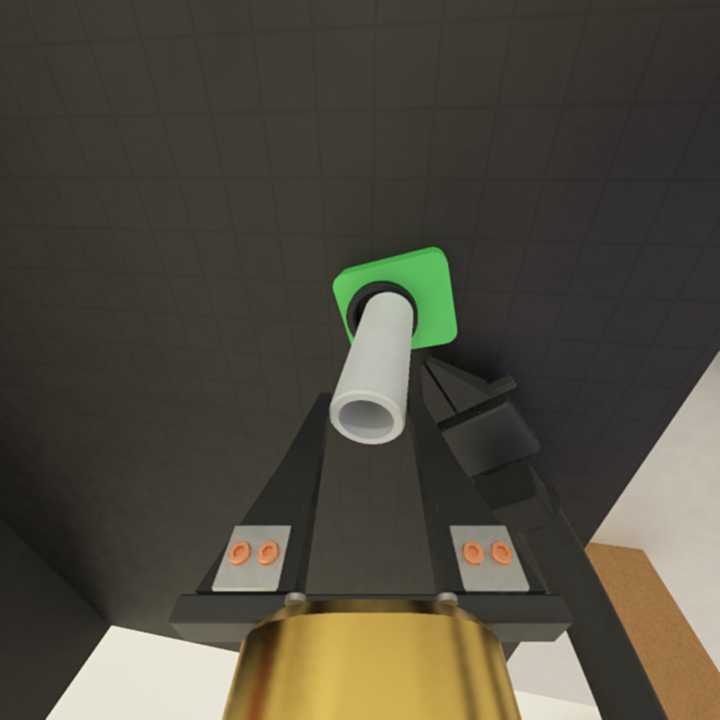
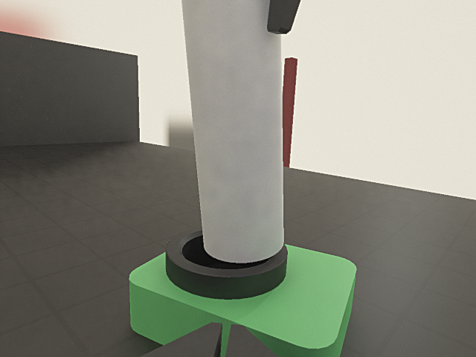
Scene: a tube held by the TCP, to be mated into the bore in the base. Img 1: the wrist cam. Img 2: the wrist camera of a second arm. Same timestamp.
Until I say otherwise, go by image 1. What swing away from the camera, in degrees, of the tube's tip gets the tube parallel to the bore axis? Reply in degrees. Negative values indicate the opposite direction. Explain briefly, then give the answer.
If it were straight, the tube would be seen about 22° from end-on
It's seen about 29° from end-on
Its tail end leans 29 - 22 = 7° farther from the camera, so its tip points closer to the camera
Answer: 7

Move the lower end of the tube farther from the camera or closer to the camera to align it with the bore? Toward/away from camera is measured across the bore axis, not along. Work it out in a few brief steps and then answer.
Image 1: tip at (388, 315), bore at (381, 319)
Image 2: tip at (243, 241), bore at (227, 245)
Let g be the gap along the axis, d the offset away from image 1's camera, and s the offset to the right in image 1
s ≈ 4.6 mm
In image 1 it looks -4.9 mm out along the axis: 0.39 g + 0.92 d - 0.02 s = -4.9
In image 2 it looks 2.2 mm out along the axis: 0.91 g - 0.23 d - 0.33 s = 2.2
Solving: g = 2.5 mm, d = -6.3 mm
Answer: farther
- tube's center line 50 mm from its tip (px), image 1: (380, 352)
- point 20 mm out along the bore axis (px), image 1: (378, 330)
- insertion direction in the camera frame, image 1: [0.15, -0.49, 0.86]
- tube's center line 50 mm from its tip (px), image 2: (238, 137)
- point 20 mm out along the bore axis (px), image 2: (228, 205)
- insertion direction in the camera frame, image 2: [-0.04, 0.98, 0.21]
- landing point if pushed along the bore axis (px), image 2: (243, 246)
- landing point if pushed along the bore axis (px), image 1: (388, 314)

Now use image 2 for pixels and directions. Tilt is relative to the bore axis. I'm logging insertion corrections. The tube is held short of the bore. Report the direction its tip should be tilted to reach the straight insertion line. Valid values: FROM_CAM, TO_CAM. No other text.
TO_CAM

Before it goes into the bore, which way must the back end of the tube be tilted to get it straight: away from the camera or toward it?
The back end must be tilted 5° away from the camera.
